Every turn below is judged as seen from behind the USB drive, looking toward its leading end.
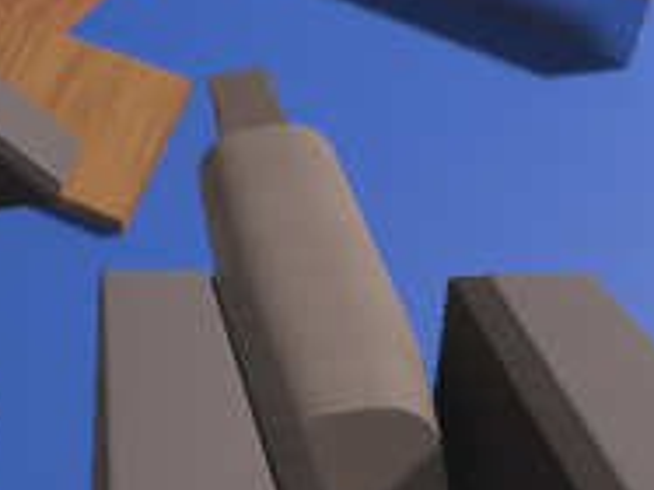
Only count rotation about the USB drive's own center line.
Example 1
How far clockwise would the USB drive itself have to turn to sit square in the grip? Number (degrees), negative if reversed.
+13
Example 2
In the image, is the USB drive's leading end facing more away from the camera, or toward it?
Away
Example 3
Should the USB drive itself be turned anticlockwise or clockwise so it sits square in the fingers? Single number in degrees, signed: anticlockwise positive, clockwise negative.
-13
